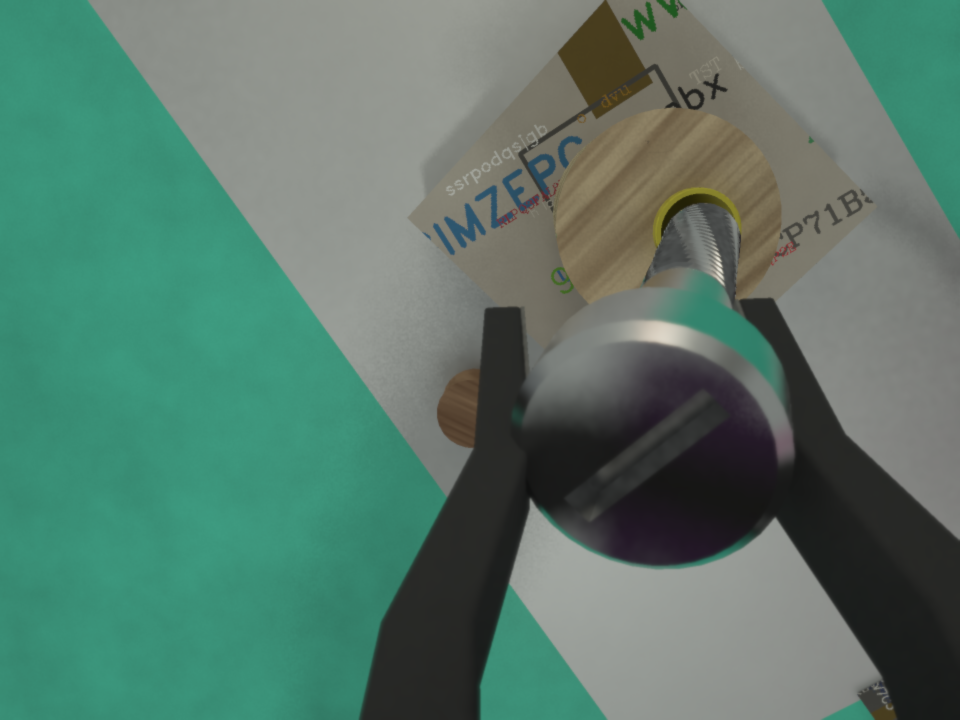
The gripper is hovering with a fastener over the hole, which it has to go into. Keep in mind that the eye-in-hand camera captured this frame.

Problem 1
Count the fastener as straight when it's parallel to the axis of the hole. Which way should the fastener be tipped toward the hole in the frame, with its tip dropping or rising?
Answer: dropping
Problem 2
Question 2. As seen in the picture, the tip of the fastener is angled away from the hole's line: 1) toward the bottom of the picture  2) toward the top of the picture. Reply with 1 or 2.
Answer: 2
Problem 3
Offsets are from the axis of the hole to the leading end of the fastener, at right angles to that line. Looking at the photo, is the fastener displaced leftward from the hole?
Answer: Yes
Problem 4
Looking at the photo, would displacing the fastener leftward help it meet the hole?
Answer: No
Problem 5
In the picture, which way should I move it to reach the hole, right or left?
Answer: right
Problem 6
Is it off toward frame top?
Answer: No
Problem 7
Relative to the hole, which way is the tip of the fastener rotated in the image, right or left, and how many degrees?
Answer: Right, 13 degrees
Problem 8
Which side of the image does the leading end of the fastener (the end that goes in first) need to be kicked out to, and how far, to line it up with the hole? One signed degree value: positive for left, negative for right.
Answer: 13°
